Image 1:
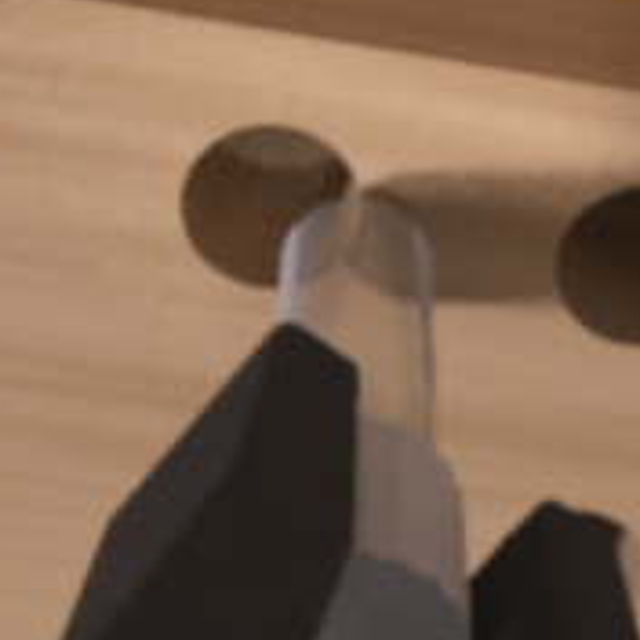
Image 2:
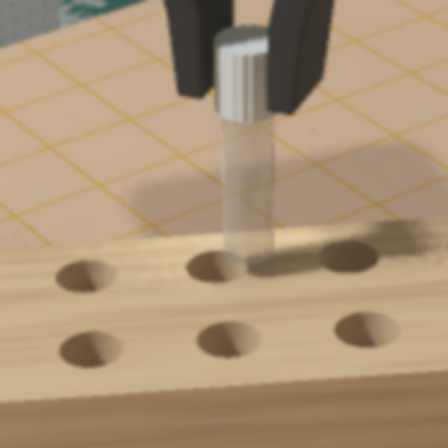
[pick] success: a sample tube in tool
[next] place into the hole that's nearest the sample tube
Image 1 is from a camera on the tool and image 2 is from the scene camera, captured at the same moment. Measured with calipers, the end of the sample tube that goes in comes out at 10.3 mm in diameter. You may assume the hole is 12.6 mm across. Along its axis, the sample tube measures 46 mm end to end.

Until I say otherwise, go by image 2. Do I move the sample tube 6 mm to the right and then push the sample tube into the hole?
No. That move goes the wrong way. Shift the sample tube 6 mm to the left. Then push it straight in.
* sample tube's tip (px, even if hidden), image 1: (356, 259)
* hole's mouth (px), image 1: (271, 208)
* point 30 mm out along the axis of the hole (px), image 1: (245, 426)
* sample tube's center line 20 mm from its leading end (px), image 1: (354, 405)
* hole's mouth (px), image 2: (216, 266)
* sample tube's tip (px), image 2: (248, 252)
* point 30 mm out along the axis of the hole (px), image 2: (213, 134)
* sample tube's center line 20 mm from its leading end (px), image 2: (248, 163)
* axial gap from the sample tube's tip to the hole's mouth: 4 mm
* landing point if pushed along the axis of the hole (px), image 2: (248, 267)
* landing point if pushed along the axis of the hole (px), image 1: (358, 236)
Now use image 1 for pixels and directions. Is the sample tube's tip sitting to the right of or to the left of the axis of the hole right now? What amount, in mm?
6 mm right
